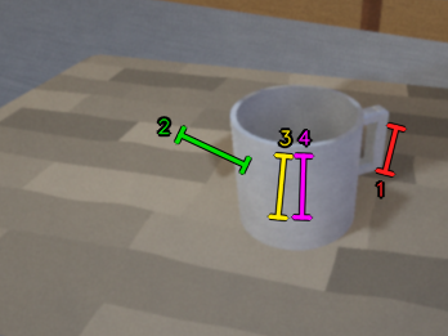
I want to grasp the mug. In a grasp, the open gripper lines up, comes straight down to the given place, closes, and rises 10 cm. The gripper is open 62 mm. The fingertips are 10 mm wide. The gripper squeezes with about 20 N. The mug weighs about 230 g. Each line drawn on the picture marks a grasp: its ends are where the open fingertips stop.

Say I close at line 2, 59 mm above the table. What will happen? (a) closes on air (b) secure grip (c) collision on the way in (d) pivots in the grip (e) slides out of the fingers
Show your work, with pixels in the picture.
Open fingertips: [180, 134] and [245, 165]
Way in: a finger hits the mug at [246, 130].
Answer: c
